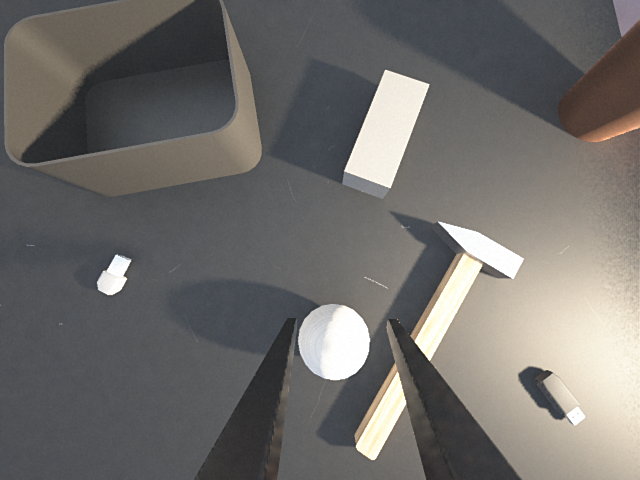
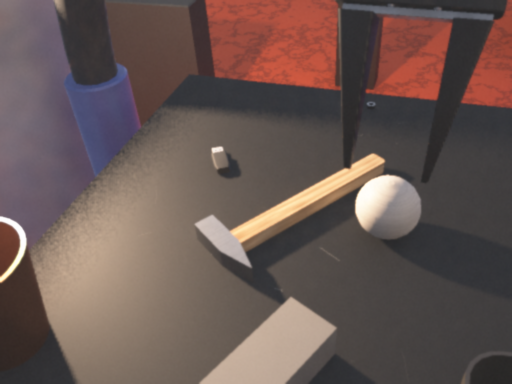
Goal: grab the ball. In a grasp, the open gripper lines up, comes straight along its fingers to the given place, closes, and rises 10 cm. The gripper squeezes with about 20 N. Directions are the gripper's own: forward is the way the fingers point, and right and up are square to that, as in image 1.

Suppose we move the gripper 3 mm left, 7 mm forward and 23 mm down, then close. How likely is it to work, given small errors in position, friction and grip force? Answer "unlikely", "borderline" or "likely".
unlikely

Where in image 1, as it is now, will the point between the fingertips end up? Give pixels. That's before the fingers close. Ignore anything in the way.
(336, 343)

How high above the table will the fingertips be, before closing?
64 mm

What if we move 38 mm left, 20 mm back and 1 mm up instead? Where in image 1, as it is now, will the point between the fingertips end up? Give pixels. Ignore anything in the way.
(276, 344)

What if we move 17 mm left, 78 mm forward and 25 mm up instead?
(318, 240)

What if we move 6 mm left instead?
(332, 322)

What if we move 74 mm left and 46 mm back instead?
(192, 384)

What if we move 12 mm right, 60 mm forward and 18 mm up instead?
(353, 256)

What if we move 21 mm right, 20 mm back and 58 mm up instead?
(391, 252)

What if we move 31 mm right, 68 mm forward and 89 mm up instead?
(381, 165)
